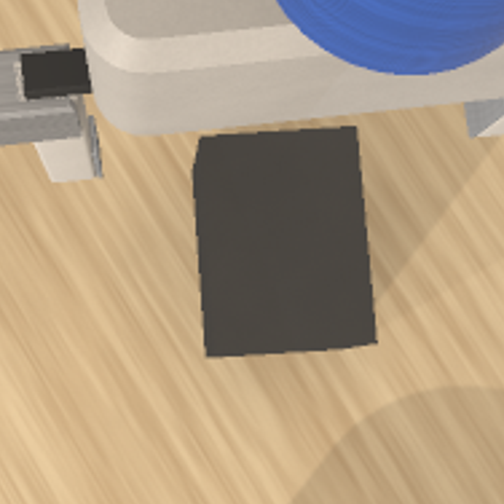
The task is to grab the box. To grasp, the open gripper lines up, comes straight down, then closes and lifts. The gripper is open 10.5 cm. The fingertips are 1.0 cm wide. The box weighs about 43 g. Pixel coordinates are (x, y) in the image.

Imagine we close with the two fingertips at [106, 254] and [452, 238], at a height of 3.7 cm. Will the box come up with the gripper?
Yes.
